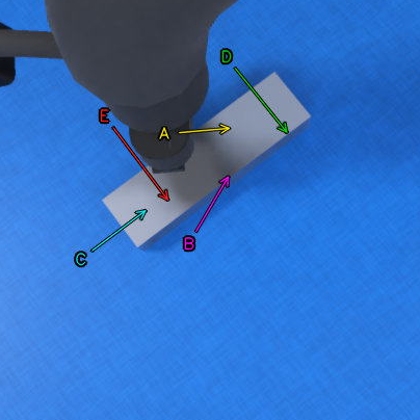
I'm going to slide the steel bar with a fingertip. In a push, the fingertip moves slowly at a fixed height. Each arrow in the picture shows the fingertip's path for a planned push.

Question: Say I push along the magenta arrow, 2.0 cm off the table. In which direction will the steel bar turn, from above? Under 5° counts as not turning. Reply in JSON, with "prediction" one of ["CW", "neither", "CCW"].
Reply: {"prediction": "neither"}
